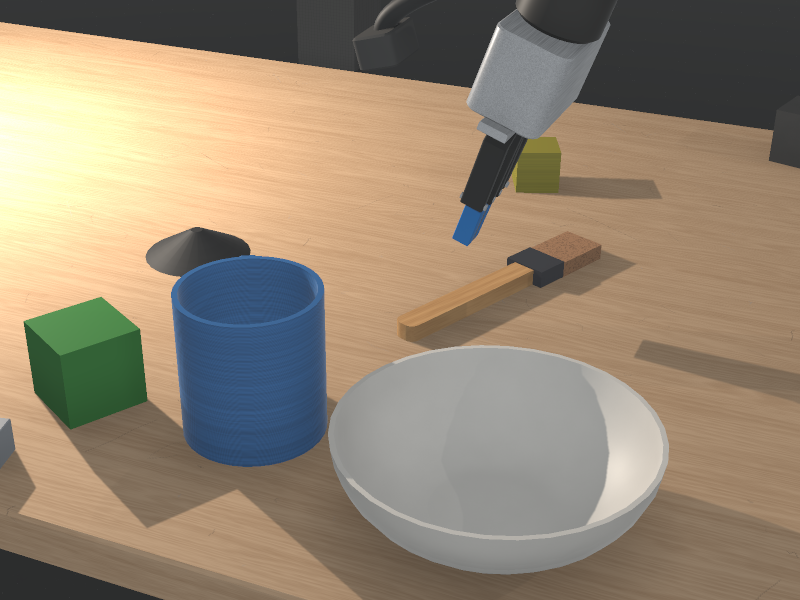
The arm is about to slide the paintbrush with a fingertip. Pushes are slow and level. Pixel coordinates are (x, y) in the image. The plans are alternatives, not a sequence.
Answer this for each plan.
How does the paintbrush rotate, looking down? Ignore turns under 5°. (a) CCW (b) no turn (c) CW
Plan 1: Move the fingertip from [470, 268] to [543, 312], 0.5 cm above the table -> a
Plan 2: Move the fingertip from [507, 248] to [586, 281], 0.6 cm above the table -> c
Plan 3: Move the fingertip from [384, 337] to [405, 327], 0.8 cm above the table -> b
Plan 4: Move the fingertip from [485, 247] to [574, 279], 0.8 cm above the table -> c
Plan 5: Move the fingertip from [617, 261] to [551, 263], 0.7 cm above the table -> a
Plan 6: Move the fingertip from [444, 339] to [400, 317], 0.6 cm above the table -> c
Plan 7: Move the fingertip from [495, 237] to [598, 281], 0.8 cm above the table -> c
